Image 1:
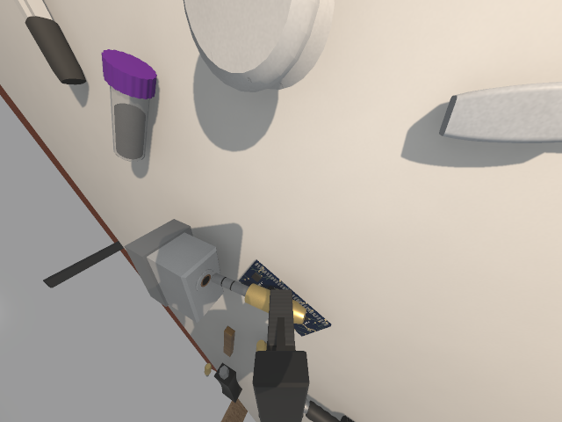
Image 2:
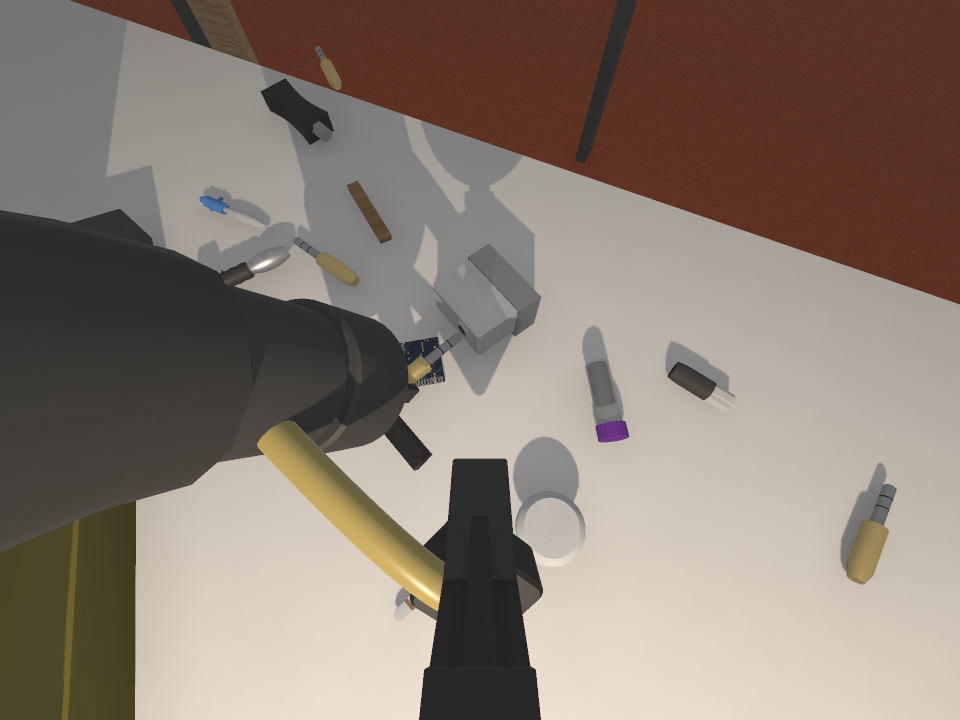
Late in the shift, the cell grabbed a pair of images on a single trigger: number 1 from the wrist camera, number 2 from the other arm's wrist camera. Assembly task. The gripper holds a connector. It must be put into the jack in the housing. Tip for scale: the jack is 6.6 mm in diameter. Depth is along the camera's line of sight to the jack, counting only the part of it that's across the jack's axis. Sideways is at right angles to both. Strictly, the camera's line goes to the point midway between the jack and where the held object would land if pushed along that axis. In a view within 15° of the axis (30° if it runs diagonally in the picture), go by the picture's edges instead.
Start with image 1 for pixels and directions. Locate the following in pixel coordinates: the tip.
[213, 277]
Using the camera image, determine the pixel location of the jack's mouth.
[205, 280]
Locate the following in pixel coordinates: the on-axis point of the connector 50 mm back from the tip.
[278, 305]
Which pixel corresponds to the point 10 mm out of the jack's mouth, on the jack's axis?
[217, 286]
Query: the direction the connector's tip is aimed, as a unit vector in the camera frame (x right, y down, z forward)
[-0.91, -0.21, 0.36]
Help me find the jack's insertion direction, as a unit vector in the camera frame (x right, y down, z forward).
[-0.89, -0.29, 0.34]
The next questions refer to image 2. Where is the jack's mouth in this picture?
[461, 330]
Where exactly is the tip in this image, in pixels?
[459, 335]
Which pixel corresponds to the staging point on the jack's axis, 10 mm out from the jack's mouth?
[450, 338]
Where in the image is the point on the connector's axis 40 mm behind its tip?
[414, 372]
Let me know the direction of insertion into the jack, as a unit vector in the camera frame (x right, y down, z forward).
[0.79, -0.56, 0.25]
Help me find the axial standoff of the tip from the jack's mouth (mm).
2.7 mm
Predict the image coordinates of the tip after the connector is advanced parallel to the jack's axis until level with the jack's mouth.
[462, 333]
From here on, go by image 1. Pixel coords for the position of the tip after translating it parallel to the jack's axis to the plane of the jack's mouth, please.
[210, 275]
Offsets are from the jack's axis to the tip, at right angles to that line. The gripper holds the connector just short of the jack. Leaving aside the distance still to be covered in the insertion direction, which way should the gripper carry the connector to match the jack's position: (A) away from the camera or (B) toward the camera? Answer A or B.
B
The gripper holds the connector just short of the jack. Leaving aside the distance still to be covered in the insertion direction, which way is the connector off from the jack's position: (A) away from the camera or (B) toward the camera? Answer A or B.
A
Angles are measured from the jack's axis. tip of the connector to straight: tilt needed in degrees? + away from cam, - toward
-3°
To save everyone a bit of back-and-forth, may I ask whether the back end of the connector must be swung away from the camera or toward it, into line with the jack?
Away
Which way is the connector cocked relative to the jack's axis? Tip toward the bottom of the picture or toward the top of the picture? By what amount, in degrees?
Down, 3°
